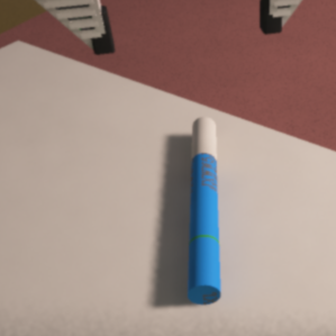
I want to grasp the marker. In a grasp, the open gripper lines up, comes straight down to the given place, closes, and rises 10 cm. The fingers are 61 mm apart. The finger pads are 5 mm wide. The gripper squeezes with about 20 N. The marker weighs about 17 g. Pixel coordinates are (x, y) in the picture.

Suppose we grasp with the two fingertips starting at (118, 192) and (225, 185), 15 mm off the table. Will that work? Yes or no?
No
